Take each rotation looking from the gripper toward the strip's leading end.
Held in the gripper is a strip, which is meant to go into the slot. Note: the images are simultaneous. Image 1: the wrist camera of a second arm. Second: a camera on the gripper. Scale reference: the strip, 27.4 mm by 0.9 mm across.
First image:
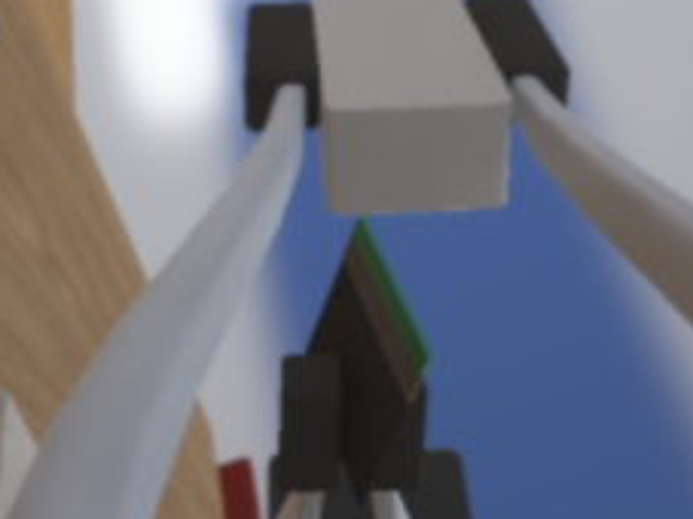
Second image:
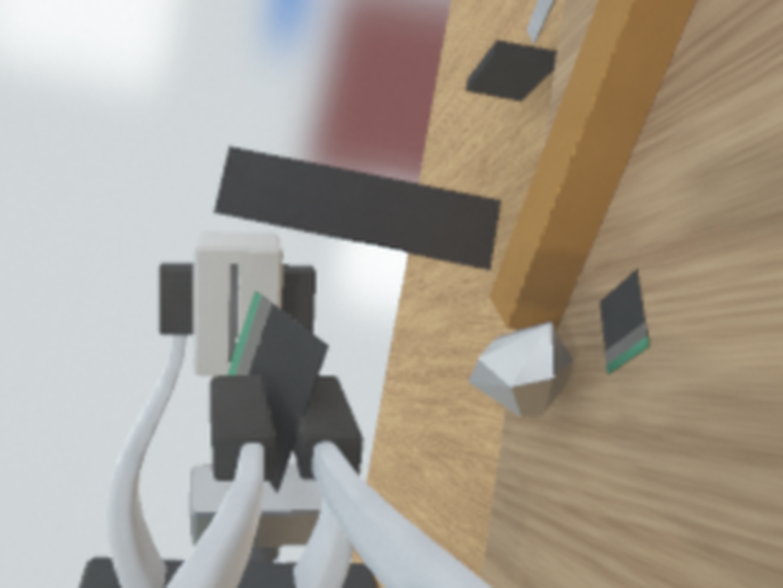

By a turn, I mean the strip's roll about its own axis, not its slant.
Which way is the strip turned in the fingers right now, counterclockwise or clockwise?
Clockwise
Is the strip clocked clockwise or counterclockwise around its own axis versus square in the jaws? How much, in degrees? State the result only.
Clockwise, 18 degrees
